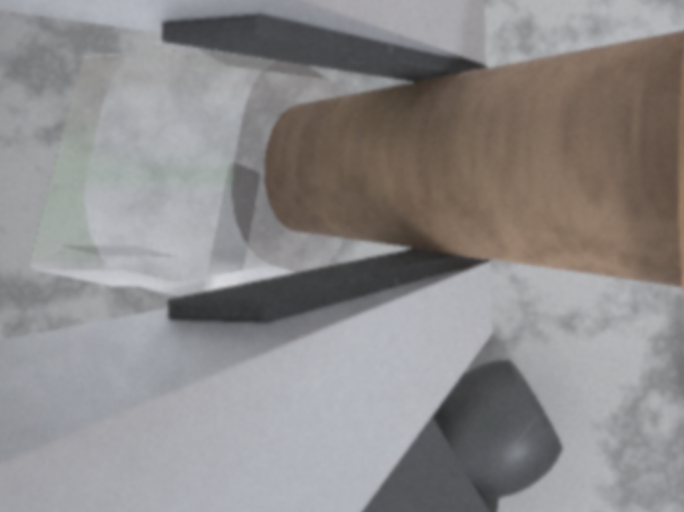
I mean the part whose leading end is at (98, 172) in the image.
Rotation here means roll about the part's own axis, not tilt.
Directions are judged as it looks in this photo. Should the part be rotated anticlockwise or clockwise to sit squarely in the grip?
anticlockwise
